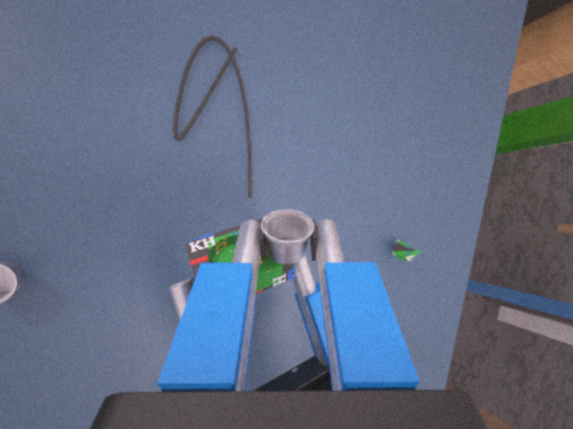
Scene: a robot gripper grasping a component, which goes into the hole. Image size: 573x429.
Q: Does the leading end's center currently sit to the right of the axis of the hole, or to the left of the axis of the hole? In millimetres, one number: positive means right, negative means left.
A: 29

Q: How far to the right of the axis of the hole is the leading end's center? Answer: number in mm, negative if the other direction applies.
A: 29

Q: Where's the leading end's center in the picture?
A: (286,249)

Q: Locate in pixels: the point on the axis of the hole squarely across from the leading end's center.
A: (236,248)

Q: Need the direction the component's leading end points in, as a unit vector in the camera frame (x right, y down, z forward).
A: [-0.05, 0.80, 0.60]

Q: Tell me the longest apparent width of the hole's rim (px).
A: 59

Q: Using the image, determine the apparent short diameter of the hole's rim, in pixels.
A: 40

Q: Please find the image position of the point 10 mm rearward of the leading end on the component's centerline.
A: (287,237)

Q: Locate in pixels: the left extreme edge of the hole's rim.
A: (207,255)

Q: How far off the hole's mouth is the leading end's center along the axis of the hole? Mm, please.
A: 4 mm

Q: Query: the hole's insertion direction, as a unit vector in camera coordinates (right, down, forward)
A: [-0.01, 0.80, 0.60]

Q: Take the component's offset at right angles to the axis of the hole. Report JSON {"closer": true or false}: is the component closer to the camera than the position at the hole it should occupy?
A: {"closer": true}

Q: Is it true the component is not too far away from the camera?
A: Yes

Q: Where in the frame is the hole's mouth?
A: (237,253)

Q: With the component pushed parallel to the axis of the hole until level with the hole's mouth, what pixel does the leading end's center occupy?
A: (286,254)

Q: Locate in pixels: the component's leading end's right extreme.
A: (305,248)
